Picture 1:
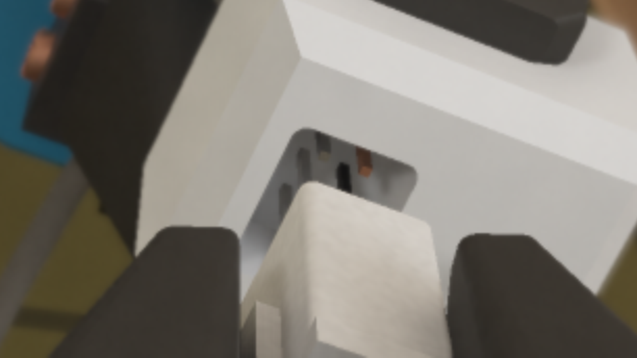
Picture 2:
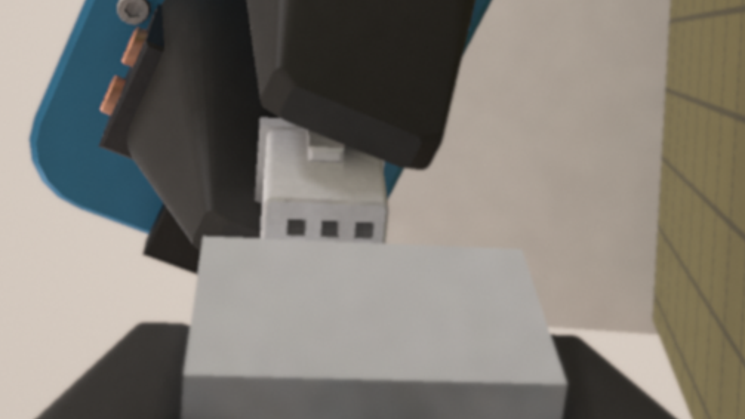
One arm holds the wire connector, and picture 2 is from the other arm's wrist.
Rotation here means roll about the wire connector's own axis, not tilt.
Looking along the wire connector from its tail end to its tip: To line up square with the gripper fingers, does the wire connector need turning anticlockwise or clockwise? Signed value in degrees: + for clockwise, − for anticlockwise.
-20
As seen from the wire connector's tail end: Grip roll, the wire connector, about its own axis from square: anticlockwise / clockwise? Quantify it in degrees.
Clockwise, 20°
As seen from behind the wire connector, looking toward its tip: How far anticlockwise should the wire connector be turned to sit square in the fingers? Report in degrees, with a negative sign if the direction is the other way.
20
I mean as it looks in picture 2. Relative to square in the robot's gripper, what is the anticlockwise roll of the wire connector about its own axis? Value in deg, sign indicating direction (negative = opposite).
20
